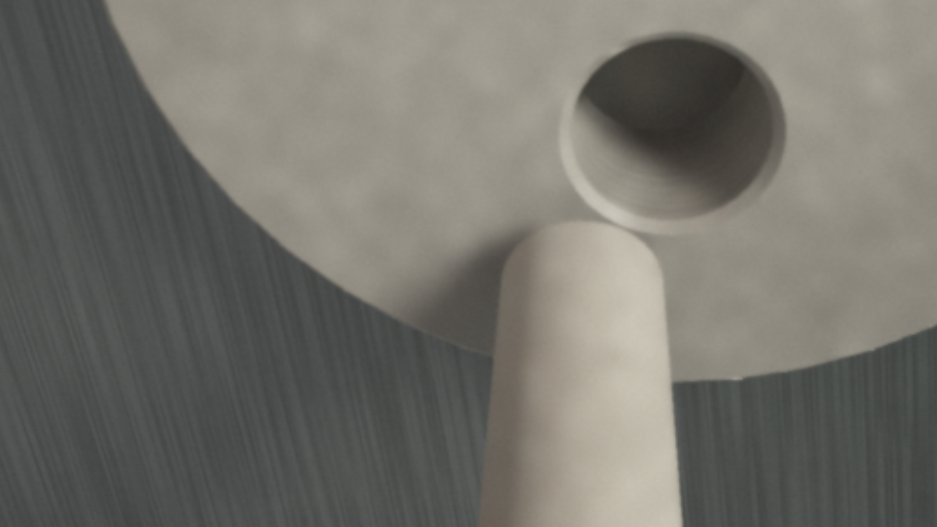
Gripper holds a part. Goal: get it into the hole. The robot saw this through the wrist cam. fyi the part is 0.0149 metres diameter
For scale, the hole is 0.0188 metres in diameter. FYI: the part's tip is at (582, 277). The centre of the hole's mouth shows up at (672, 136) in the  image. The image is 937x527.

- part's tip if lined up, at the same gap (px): (674, 152)

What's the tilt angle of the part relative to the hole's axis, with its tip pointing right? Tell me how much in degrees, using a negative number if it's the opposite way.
0.9
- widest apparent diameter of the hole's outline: 205 px
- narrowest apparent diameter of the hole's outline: 182 px
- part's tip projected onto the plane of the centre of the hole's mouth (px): (582, 259)
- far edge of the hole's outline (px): (677, 225)
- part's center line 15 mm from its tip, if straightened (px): (582, 383)
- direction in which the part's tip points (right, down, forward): [0.01, -0.48, 0.88]
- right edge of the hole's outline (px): (775, 130)

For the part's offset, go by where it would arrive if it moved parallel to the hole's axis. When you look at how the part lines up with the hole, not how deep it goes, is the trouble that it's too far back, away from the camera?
Yes

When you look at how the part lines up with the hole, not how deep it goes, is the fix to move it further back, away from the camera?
No
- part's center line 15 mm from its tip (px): (581, 401)

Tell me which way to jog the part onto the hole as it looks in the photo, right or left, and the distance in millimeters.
Right, 9 millimeters

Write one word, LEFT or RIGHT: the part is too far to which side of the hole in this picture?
LEFT

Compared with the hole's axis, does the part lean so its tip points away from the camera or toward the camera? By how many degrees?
7.4° toward

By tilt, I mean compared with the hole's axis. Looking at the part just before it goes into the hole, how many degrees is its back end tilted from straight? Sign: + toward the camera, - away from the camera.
-7.4°
